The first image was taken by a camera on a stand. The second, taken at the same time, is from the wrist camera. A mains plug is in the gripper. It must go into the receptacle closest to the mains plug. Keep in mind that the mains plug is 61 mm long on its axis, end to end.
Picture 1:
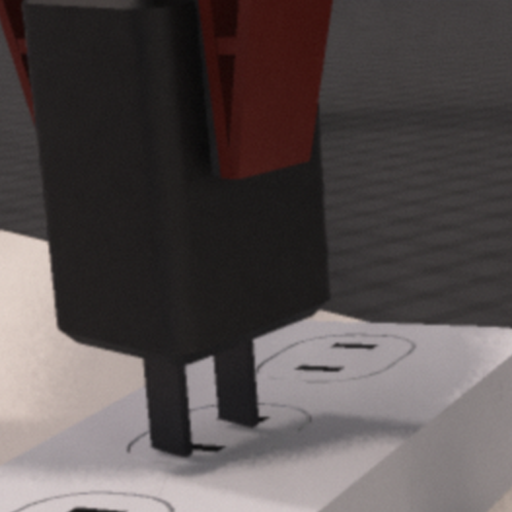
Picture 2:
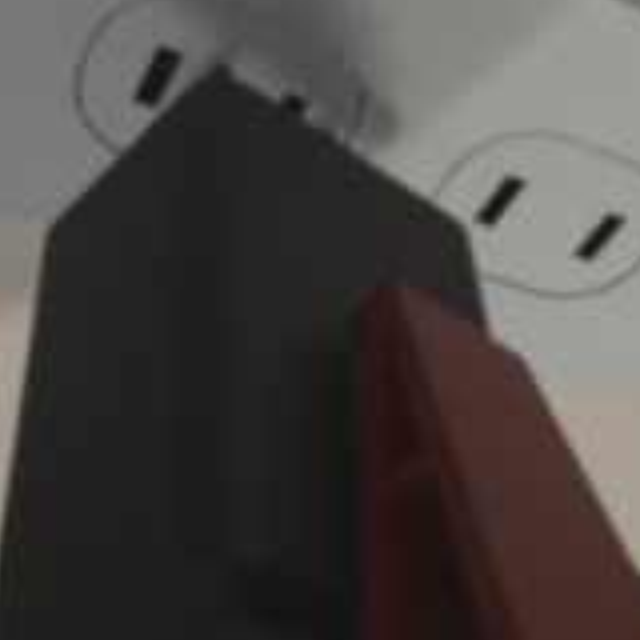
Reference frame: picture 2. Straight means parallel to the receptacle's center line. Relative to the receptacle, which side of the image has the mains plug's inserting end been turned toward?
Left
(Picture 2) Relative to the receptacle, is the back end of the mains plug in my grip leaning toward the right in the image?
Yes
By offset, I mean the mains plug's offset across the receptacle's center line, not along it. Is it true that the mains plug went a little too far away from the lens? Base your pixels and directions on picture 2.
Yes
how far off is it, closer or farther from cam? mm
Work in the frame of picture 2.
farther, 1.3 mm
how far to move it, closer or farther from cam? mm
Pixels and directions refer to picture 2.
closer, 1.3 mm
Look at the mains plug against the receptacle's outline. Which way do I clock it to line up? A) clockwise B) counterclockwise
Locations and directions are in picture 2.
B
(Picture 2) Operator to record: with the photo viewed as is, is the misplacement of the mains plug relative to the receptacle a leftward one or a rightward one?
Rightward
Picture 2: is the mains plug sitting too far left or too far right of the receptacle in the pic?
too far right
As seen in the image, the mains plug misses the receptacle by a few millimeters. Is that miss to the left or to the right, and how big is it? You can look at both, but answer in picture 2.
To the right, 3.6 mm
